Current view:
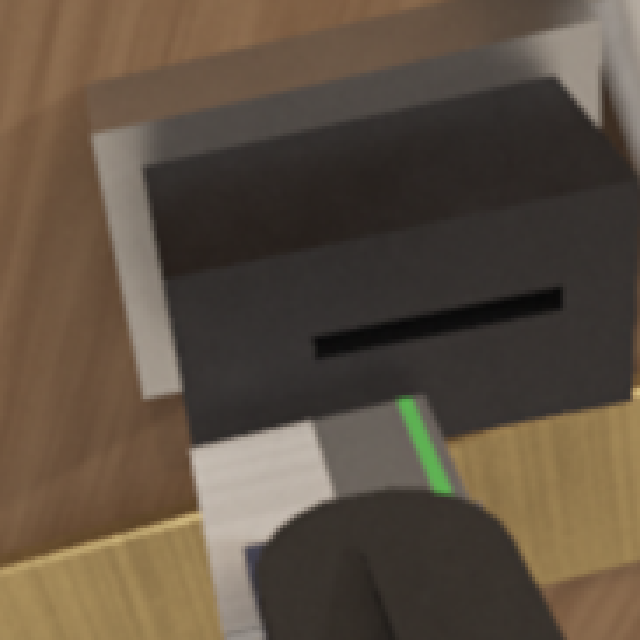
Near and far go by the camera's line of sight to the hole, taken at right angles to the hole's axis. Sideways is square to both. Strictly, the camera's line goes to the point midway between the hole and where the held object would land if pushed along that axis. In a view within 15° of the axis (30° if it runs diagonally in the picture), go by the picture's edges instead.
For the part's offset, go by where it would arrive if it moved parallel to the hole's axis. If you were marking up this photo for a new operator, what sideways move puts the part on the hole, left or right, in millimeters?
Right, 15.6 mm
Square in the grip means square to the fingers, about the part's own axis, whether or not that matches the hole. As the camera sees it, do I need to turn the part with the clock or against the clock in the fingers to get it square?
with
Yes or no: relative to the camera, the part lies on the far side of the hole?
Yes
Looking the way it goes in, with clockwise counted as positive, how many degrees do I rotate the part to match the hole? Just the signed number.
+2.5
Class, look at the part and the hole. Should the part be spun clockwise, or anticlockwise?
clockwise
